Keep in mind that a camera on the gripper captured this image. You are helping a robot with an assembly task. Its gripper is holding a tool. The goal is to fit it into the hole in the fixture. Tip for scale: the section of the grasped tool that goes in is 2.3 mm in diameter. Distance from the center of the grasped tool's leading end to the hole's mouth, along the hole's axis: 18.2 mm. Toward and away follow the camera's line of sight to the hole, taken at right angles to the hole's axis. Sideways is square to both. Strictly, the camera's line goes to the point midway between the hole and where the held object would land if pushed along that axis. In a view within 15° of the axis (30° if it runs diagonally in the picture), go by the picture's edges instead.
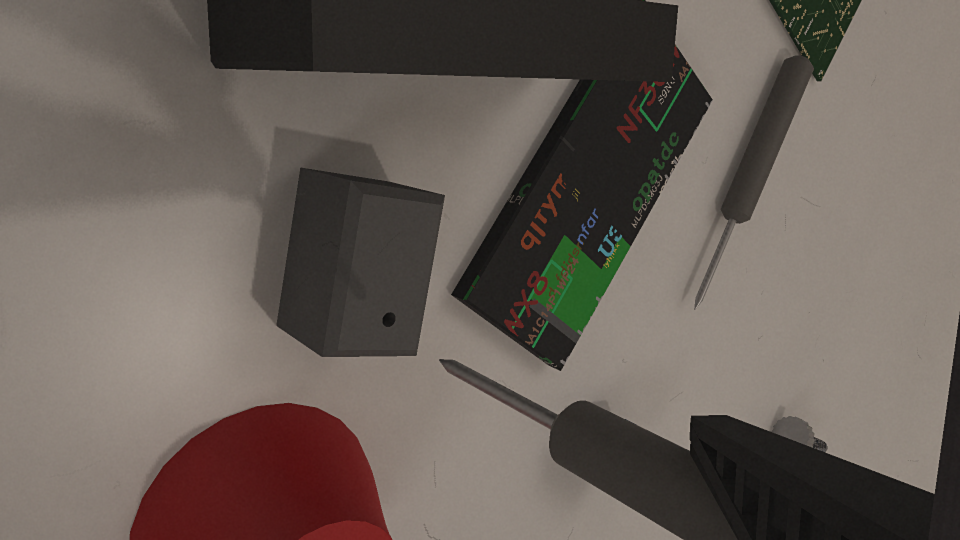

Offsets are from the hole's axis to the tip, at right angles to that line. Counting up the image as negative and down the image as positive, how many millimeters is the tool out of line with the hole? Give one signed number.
+2.1 mm

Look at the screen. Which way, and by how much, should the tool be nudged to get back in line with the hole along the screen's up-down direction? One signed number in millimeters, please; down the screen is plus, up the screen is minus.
-2.1 mm

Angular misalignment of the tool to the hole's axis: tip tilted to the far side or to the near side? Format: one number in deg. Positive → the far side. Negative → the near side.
0
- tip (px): (439,360)
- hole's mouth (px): (389,319)
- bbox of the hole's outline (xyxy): [382, 312, 395, 327]
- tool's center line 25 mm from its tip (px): (539,414)
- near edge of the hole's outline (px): (383,316)
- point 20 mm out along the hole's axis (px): (451,351)
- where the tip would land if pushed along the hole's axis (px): (384,329)
